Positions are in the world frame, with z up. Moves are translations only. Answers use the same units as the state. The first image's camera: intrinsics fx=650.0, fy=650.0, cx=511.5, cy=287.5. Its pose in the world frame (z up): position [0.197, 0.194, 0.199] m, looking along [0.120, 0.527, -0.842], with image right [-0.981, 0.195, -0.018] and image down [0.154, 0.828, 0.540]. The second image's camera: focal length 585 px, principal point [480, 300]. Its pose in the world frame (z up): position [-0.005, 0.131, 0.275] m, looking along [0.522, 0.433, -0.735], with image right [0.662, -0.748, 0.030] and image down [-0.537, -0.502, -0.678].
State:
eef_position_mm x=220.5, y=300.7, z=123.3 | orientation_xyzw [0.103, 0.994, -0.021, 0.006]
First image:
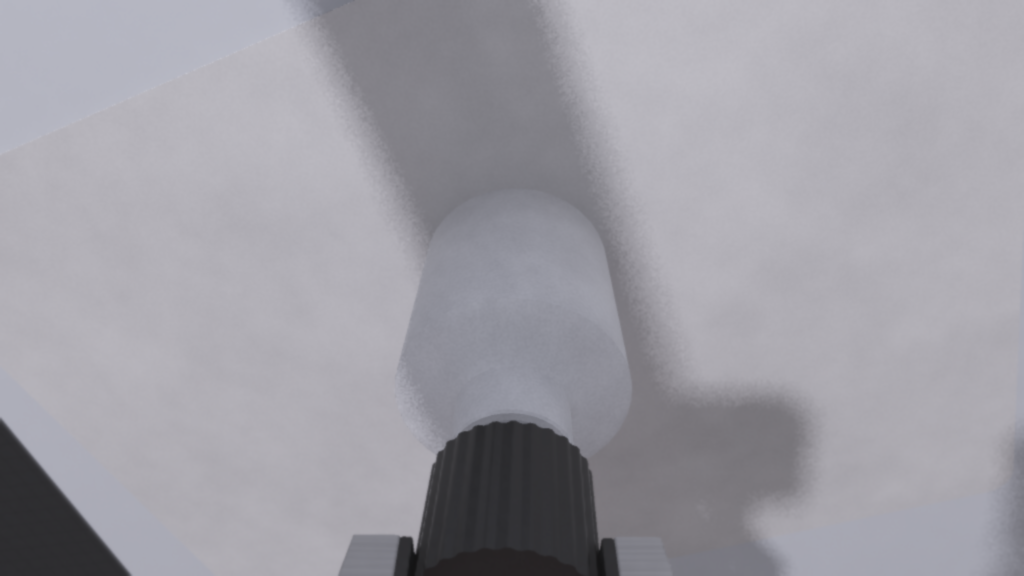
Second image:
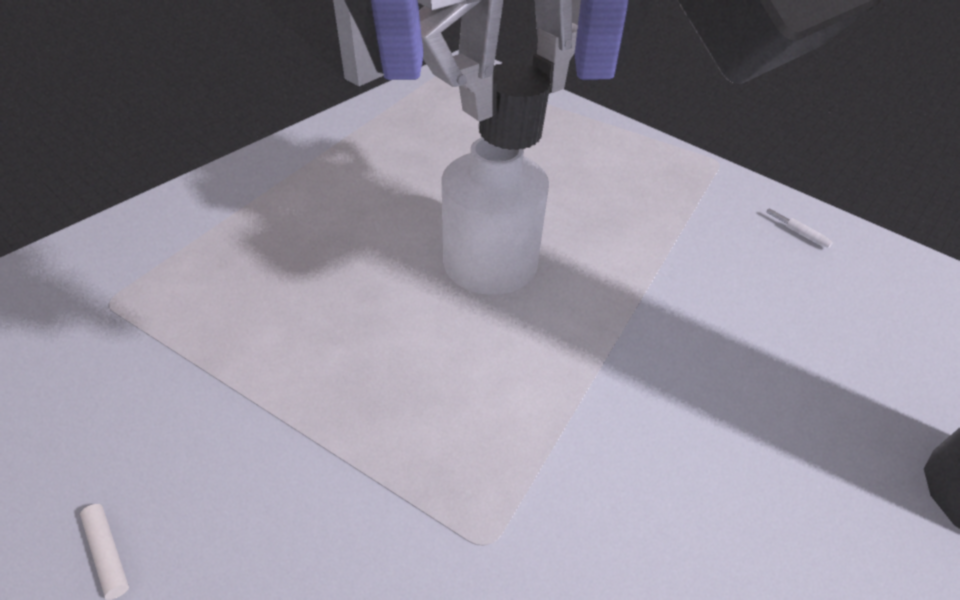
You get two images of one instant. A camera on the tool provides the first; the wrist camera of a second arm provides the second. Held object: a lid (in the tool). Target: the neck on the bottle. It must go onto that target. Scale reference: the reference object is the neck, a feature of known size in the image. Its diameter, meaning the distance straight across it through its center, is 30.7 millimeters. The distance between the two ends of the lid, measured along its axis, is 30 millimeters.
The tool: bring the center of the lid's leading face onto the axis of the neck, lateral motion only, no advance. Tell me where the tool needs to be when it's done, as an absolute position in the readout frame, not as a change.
x=222.8, y=310.8, z=123.3
